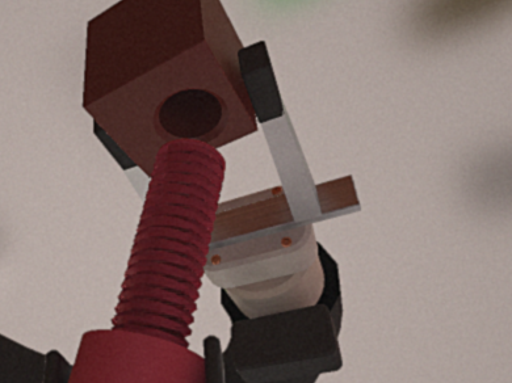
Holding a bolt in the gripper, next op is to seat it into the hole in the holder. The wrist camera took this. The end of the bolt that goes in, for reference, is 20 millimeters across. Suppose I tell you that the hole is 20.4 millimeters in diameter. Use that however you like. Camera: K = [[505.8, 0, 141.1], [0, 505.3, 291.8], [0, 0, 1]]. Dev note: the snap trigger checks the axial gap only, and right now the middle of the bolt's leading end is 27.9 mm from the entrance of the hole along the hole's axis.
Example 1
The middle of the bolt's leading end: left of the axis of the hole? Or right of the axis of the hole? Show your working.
Leading end at (191, 160), hole at (190, 119)
Gap along the axis ≈ 27.9 mm
Pushed straight in, it lands at (186, 90)
Its miss has a component of 2.2 px left
Scale that way ≈ 3.23 px/mm
Offset = 2.2 / 3.23 = 0.7 mm
So: Left
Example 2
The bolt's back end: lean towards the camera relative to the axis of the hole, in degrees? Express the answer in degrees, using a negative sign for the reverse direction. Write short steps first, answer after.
If it were straight, the bolt would be seen about 48° from end-on
It's seen about 54° from end-on
Its back end leans 54 - 48 = 6° farther from the camera, so its leading end points closer to the camera
So: -6
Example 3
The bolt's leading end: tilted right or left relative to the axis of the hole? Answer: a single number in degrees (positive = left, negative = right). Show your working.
Leading end at (191, 160)
50 mm back along its center line: (150, 329)
If it were straight, that would be at (204, 325)
The difference has a component of 55.3 px left
At about 4.25 px/mm, that's 55.3 / 4.25 = 13.0 mm
Its back end leans asin(13.0 / 50) = 15° that way, so its leading end points right
So: -15
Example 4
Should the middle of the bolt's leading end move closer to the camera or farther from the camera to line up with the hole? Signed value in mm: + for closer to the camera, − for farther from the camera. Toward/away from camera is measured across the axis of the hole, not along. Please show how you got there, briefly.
Leading end at (191, 160), hole at (190, 119)
Gap along the axis ≈ 27.9 mm
Pushed straight in, it lands at (186, 90)
Its miss has a component of 29.3 px closer to the camera
Scale that way ≈ 2.54 px/mm
Offset = 29.3 / 2.54 = 11.5 mm
So: -11.5
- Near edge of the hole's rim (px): (188, 93)
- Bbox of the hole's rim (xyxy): [159, 93, 222, 142]
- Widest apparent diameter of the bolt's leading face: 66 px
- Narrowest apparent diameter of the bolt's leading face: 40 px
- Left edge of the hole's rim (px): (159, 123)
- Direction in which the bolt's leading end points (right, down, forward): [0.23, -0.91, 0.35]
